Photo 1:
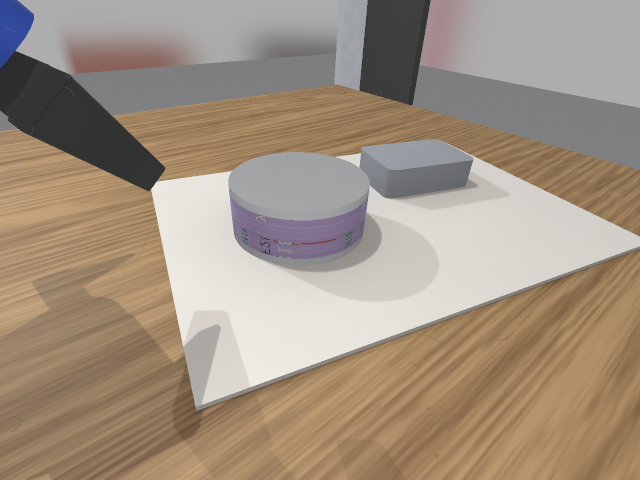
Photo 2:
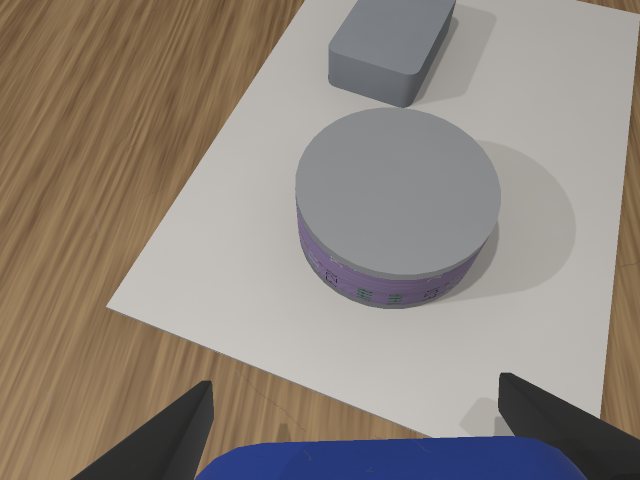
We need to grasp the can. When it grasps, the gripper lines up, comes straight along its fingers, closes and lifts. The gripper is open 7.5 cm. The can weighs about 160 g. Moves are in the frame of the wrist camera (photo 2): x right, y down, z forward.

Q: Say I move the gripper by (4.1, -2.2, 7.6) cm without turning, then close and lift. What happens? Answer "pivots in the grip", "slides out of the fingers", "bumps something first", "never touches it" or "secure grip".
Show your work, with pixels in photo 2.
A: Open fingertips: (350, 287) and (529, 282)
Their height above the table: 1.3 cm
Way in: a finger hits the can at (351, 278).
Answer: bumps something first
